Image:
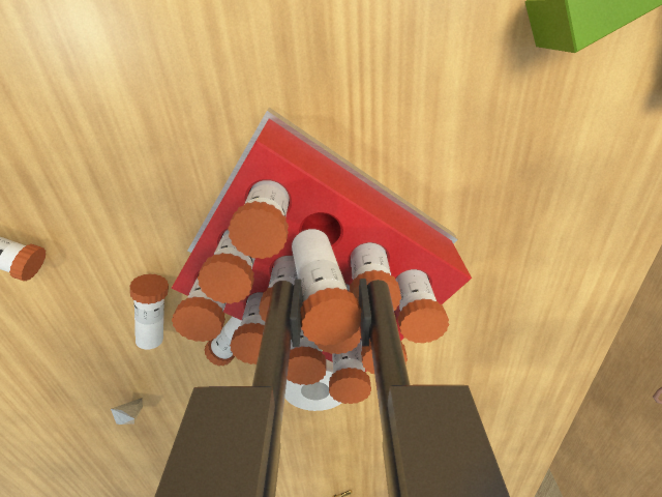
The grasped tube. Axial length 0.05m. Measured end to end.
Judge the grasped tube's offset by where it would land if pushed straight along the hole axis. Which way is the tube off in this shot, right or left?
It's off to the left.
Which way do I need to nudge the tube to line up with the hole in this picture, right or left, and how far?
Right, 5 mm
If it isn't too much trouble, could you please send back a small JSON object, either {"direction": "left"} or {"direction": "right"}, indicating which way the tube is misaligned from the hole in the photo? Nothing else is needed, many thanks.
{"direction": "left"}
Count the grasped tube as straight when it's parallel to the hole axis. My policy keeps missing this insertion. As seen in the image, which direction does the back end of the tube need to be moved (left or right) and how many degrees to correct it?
Left, 11.0 degrees
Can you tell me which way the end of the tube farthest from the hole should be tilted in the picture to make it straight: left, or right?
Left
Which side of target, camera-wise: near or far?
Far.
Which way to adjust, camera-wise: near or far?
Near.
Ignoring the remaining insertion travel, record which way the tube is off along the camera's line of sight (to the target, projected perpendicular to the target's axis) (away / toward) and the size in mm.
Away, 5 mm
